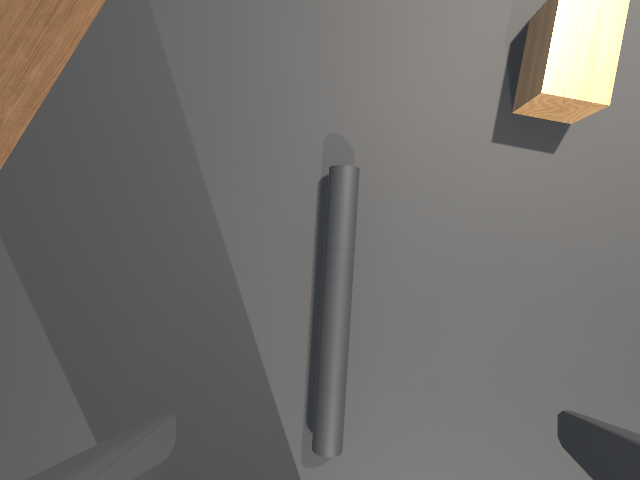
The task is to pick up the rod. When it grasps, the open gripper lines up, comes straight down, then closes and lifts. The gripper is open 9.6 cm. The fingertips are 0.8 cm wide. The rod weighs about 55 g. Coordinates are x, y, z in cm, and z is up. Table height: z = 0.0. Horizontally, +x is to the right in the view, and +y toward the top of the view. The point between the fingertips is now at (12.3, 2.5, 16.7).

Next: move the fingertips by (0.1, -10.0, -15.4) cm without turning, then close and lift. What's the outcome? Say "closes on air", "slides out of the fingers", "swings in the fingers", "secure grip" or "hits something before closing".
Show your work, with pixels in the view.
Open fingertips: (269, 466) and (415, 465)
Their height above the table: 1.3 cm
Way in: clear.
Between the pads: nothing. They close 0.5 cm to the side of it.
Answer: closes on air

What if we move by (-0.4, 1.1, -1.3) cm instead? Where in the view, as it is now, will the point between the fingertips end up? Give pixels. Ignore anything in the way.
(346, 367)

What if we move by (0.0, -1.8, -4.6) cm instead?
(352, 414)

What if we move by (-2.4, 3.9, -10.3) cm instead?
(298, 257)
